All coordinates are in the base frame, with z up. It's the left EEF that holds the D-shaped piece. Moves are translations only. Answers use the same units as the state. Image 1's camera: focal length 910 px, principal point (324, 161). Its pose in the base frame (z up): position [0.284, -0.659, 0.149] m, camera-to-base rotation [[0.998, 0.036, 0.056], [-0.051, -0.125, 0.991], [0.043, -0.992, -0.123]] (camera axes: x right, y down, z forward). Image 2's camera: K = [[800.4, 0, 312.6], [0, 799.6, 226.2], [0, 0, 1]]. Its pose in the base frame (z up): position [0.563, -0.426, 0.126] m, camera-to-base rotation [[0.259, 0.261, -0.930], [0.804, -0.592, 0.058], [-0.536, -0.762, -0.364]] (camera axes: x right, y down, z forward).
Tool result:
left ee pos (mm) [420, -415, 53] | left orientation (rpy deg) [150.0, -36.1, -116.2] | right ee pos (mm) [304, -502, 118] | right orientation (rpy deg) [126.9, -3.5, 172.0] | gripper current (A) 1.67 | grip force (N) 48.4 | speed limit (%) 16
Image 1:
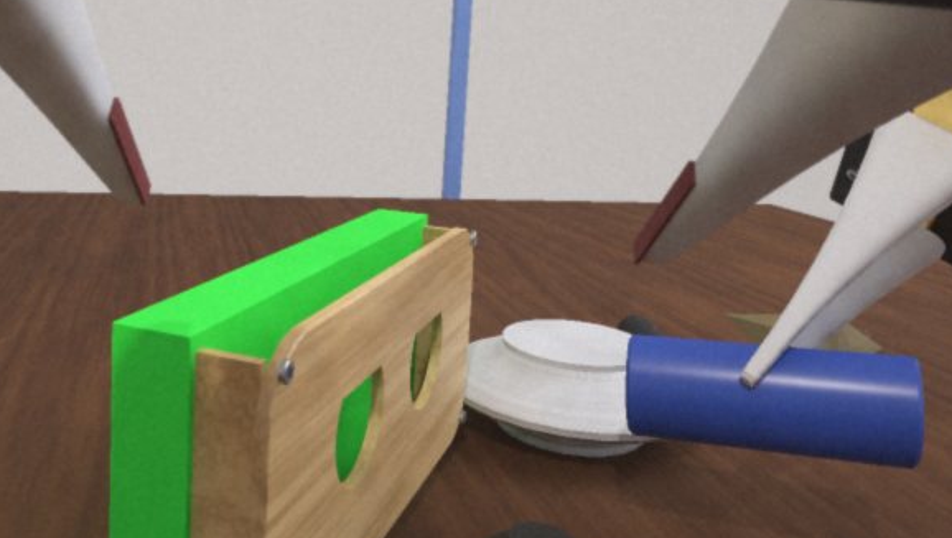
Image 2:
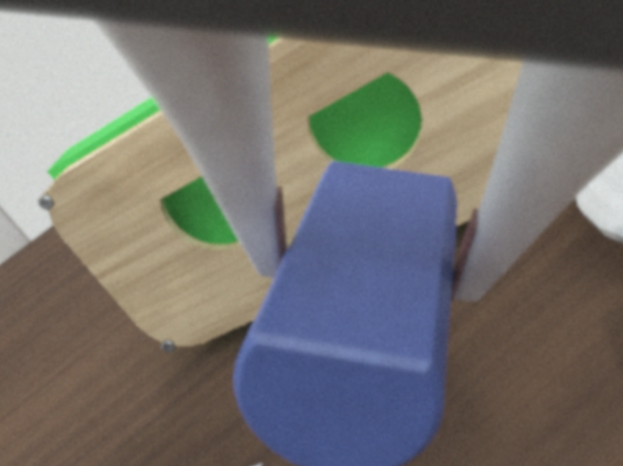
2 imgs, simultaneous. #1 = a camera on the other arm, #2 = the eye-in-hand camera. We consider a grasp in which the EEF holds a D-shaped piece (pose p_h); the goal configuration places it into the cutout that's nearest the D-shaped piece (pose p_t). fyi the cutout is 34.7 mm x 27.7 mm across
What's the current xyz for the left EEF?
[420, -415, 53]
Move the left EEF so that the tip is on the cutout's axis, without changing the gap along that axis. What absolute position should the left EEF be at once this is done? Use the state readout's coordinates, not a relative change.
[415, -424, 53]
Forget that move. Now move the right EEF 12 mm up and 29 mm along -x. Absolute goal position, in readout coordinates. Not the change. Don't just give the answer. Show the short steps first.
Now at [304, -502, 118]
Move by [-29, 0, 12]
x: 304 - 29 = 275
y: -502 + 0 = -502
z: 118 + 12 = 130
Answer: [275, -502, 130]
